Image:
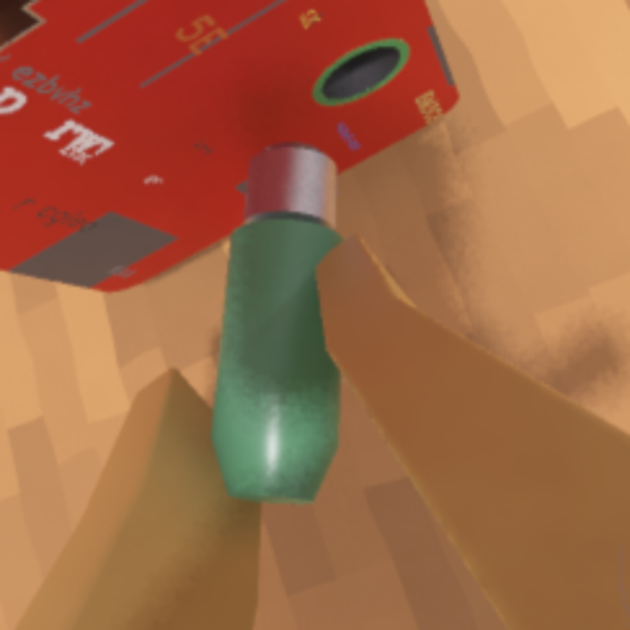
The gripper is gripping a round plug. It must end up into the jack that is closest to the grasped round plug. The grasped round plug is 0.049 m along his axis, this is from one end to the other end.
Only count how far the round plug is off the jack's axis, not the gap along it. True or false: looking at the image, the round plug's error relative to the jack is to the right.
False

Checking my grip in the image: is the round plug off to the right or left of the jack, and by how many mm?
Left, 15.2 mm

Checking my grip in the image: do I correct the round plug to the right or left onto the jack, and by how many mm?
Right, 15.2 mm

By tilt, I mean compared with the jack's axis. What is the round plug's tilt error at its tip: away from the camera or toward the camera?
The tip is off by 11° away from the camera.

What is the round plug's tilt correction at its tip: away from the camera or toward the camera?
The tip needs 11° toward the camera.

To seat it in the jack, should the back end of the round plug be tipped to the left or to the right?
right

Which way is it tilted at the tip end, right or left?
right

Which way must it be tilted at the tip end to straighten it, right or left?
left
